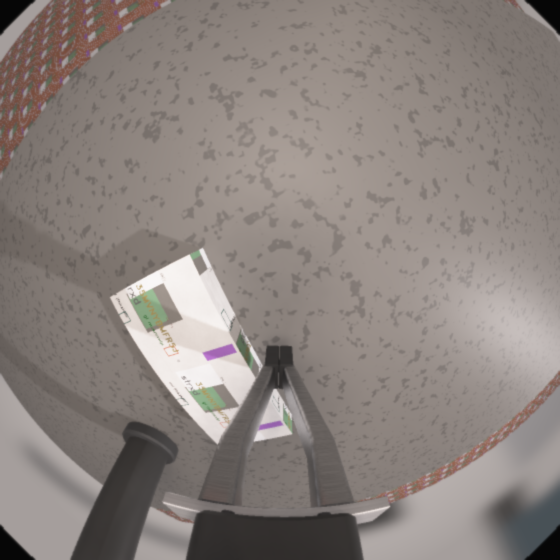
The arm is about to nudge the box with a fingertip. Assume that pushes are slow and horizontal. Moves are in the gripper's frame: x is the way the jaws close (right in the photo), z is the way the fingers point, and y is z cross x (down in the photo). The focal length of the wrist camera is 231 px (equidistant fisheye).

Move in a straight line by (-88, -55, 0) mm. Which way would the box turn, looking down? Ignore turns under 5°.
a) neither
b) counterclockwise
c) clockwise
b

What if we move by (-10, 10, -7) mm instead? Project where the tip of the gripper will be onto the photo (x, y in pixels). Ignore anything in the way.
(266, 372)

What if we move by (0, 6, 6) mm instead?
(279, 359)
